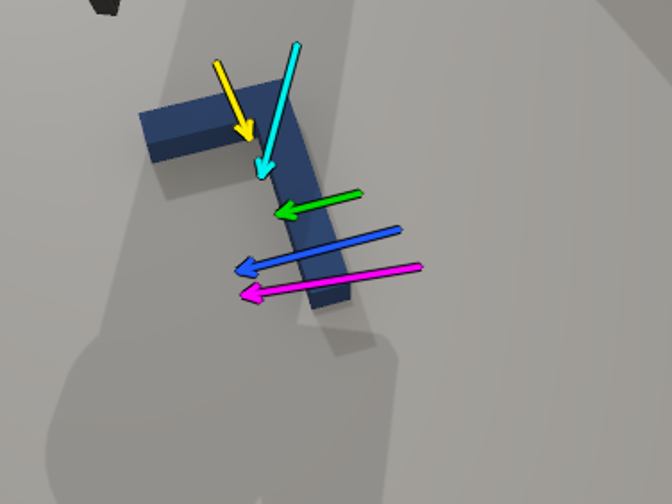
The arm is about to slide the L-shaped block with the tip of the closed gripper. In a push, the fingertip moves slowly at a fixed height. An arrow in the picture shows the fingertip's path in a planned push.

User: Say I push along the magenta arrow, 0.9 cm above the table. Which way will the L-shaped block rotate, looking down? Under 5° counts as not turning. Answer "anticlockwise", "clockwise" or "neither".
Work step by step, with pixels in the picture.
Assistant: The push goes from (419, 266) to (244, 295).
In the picture, it goes mostly left.
The center of mass is at (265, 169).
The push's line passes below the center of mass.
Pushing left, below the center of mass, turns it clockwise.
Answer: clockwise
